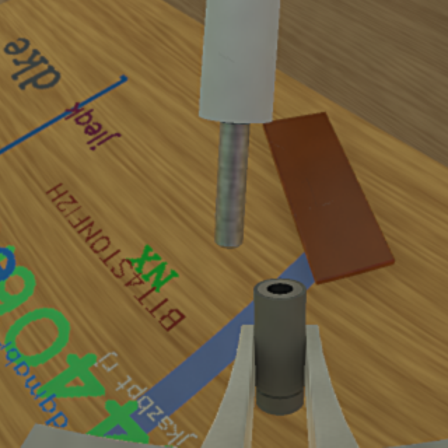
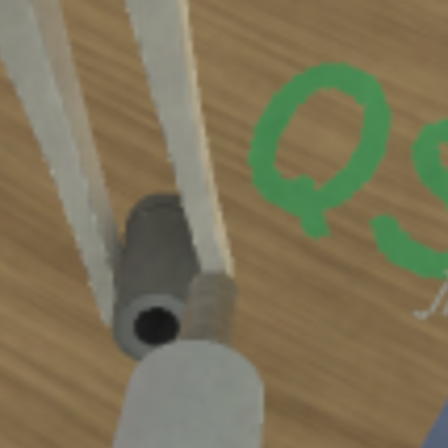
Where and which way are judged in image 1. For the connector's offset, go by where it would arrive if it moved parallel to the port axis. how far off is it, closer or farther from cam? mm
closer, 7.2 mm
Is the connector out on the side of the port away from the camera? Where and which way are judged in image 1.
No
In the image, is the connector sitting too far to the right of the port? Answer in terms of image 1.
No
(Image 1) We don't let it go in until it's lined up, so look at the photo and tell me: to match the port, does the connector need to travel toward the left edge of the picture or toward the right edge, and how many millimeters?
Toward the right edge, 7.4 mm
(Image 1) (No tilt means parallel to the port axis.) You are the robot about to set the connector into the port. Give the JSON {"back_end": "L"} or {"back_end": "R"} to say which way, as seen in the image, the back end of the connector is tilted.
{"back_end": "R"}
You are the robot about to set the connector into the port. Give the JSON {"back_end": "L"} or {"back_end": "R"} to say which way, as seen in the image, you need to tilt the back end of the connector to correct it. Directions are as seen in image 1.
{"back_end": "L"}
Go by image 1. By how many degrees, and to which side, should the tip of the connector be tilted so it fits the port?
4° to the right
